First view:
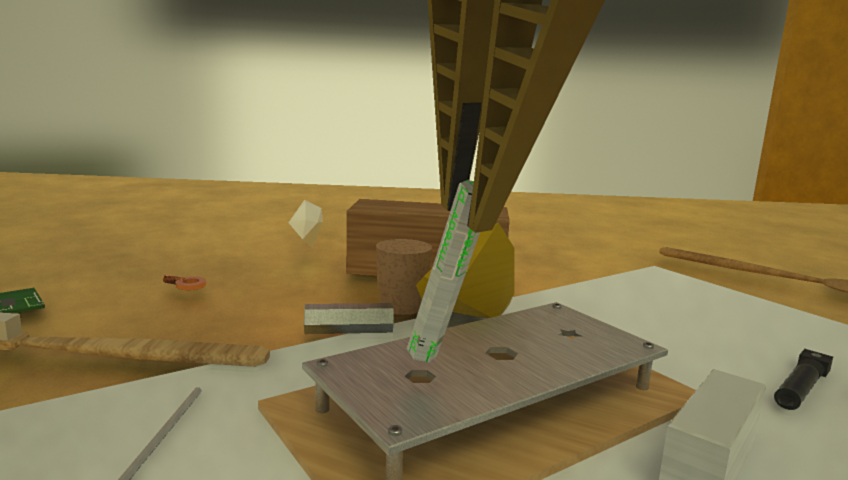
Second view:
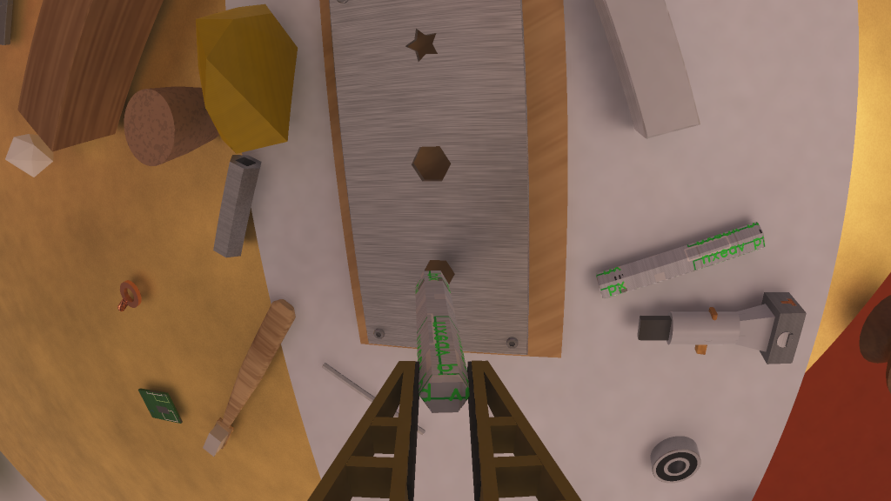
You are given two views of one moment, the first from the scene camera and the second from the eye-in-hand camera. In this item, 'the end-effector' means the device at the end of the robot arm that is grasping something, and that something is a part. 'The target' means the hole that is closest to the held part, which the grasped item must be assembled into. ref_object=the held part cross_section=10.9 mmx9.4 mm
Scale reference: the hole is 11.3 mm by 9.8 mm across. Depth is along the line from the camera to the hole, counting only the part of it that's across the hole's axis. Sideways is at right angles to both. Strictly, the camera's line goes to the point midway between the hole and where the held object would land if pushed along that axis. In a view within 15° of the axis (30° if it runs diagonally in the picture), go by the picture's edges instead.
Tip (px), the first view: (421, 353)
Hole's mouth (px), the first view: (420, 376)
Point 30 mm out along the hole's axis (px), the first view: (423, 295)
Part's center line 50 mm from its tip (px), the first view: (463, 228)
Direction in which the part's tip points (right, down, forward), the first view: [-0.26, 0.86, 0.44]
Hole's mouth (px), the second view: (438, 273)
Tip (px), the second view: (432, 284)
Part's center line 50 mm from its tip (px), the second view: (441, 361)
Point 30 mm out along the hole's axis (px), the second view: (413, 315)
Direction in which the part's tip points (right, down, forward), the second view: [-0.07, -0.29, 0.96]
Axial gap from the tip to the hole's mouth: 8.8 mm
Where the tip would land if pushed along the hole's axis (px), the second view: (438, 273)
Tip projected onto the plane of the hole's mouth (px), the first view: (420, 376)
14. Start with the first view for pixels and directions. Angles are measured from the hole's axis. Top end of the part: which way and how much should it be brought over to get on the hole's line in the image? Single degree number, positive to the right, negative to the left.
-13°
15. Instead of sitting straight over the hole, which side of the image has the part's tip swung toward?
Left
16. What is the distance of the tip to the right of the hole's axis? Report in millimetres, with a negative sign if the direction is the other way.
0.0
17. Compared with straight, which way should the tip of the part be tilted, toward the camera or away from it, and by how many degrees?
Toward the camera, 12°
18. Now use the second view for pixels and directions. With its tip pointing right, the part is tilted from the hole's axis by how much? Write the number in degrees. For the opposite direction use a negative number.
-12
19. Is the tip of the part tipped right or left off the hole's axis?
Left
